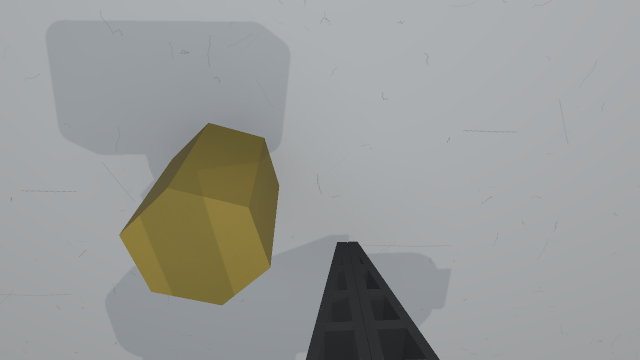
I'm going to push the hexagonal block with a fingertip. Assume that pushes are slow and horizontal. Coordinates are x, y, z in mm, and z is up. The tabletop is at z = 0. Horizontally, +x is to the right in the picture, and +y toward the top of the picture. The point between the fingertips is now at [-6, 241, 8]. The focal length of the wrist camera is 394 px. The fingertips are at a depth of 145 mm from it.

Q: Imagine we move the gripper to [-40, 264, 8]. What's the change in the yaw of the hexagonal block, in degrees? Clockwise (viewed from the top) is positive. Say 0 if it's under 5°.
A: 0

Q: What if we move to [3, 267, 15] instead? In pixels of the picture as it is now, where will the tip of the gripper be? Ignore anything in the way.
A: [380, 195]

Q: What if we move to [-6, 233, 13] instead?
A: [347, 275]
